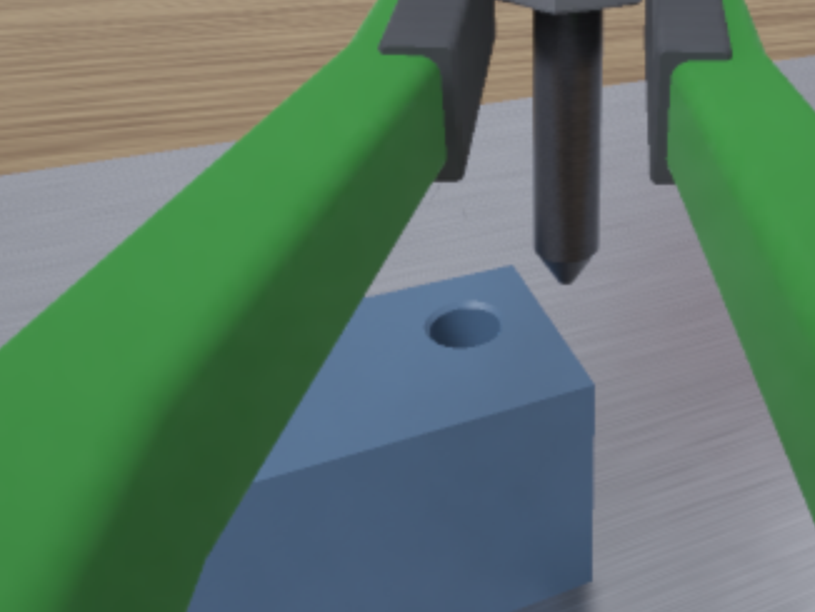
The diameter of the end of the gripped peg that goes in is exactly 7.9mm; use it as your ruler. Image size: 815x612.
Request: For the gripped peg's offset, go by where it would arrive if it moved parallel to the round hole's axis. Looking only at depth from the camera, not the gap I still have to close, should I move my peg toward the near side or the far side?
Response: Toward the far side.

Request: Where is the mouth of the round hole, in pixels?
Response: [465, 323]

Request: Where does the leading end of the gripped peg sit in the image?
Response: [566, 280]

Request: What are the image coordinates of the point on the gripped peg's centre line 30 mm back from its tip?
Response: [567, 42]

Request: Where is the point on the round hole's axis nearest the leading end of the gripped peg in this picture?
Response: [461, 207]

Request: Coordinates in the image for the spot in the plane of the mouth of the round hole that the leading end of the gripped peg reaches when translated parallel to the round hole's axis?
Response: [565, 408]
